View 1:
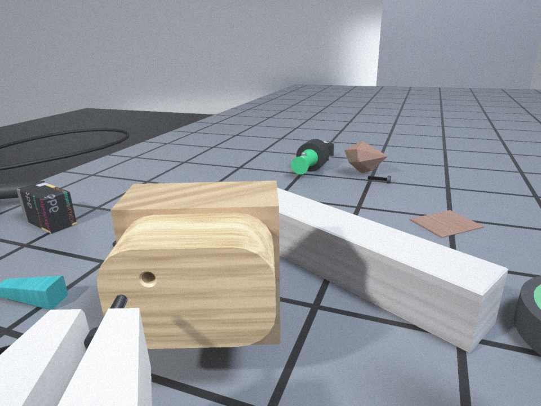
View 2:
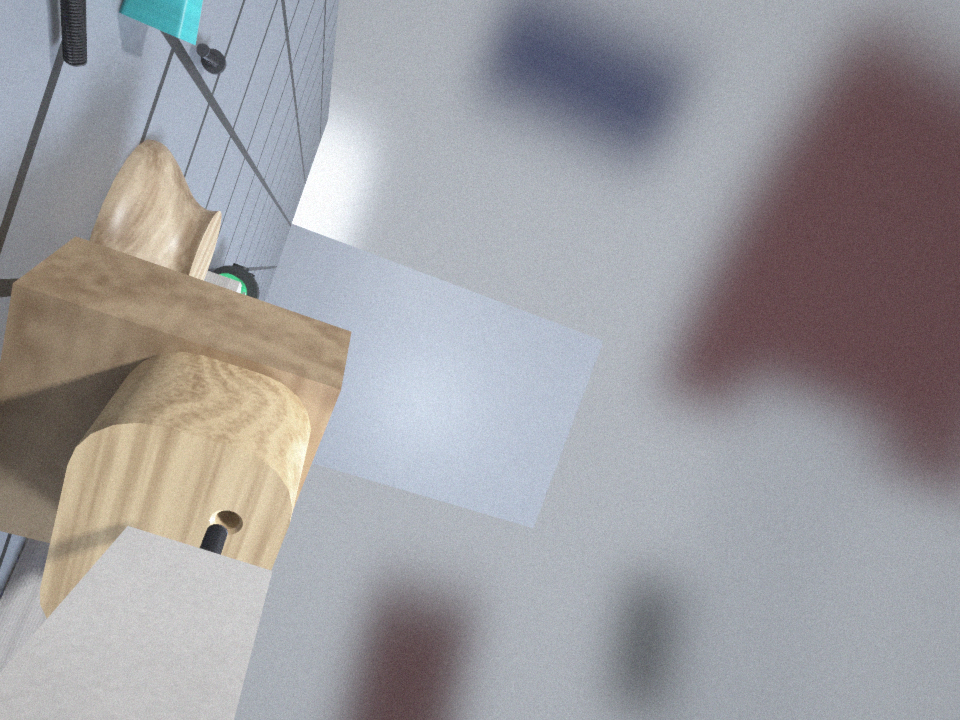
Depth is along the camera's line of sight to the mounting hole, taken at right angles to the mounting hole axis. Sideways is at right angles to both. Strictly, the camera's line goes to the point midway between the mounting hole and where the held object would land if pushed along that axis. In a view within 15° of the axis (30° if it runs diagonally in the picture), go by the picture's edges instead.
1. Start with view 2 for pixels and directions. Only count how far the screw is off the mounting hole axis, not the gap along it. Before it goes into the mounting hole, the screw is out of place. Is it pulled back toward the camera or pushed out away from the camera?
Pulled back
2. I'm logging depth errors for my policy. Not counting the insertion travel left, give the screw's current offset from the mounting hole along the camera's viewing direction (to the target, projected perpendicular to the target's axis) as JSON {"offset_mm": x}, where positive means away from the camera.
{"offset_mm": -4.6}
